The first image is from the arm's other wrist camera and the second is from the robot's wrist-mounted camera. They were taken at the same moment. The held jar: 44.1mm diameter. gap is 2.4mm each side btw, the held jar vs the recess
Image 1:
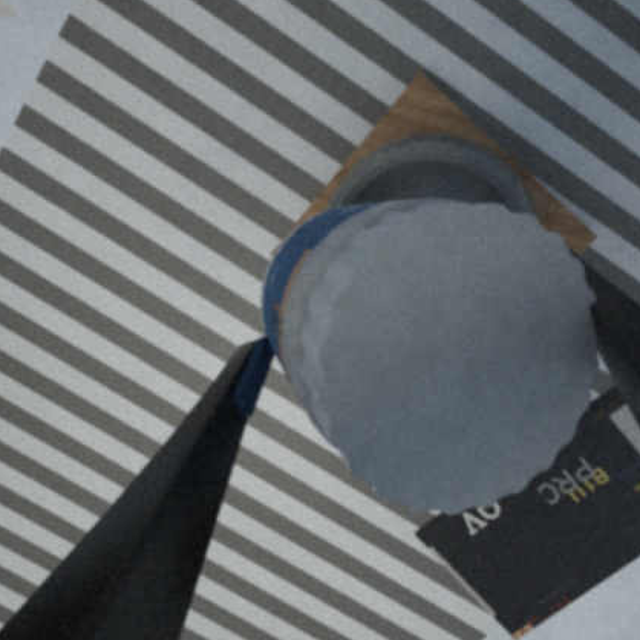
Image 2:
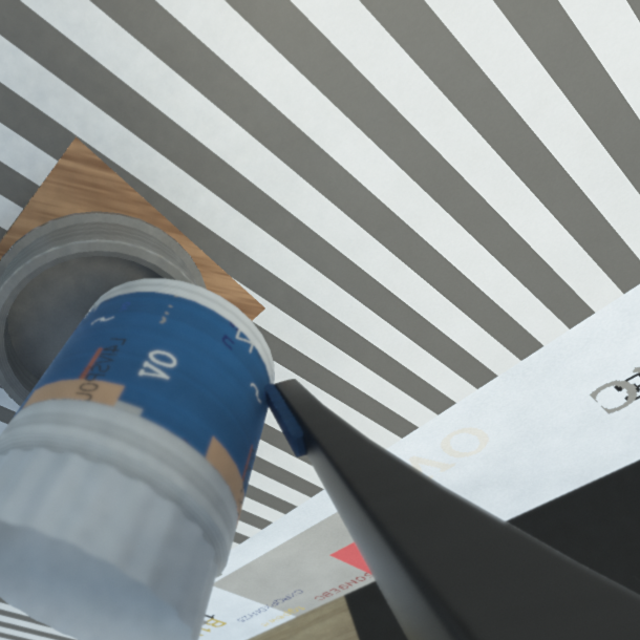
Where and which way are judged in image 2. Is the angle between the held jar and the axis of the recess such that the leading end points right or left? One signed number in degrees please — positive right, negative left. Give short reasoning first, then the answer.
Leading end at [176, 359]
50 mm back along its center line: [83, 556]
If it were straight, that would be at [226, 550]
The difference has a component of 143.4 px left
At about 6.46 px/mm, that's 143.4 / 6.46 = 22.2 mm
Its rear end leans asin(22.2 / 50) = 26° that way, so its leading end points right
Answer: 26
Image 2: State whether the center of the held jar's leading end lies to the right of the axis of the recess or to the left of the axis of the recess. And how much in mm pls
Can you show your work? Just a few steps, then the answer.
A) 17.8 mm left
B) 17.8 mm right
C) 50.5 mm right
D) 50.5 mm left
Leading end at [176, 359], recess at [100, 350]
Gap along the axis ≈ 15.7 mm
Pushed straight in, it lands at [166, 324]
Its miss has a component of 70.0 px right
Scale that way ≈ 3.94 px/mm
Offset = 70.0 / 3.94 = 17.8 mm
Answer: B
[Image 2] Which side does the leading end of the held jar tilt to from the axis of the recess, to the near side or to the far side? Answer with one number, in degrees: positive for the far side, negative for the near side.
-6
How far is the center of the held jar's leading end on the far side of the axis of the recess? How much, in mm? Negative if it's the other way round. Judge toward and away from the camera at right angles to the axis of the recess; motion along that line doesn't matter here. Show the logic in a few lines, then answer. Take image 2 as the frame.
Image 2: leading end at [176, 359], recess at [100, 350]
Image 1: leading end at [355, 299], recess at [428, 256]
Let g be the gap along the axis, d the offset away from image 2's camera, and s the offset to the right in image 2
s ≈ 17.8 mm
In image 2 it looks 2.7 mm out along the axis: 0.54 g + 0.83 d - 0.11 s = 2.7
In image 1 it looks 11.6 mm out along the axis: 0.23 g - 0.95 d + 0.2 s = 11.6
Solving: g = 15.8 mm, d = -4.6 mm
Answer: -4.6
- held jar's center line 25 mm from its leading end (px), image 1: [391, 318]
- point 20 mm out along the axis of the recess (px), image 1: [426, 276]
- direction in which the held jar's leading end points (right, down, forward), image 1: [-0.36, -0.10, 0.93]
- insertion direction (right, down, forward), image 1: [0.07, -0.26, 0.96]
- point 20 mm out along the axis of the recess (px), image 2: [102, 399]
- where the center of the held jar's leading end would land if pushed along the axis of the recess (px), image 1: [364, 280]
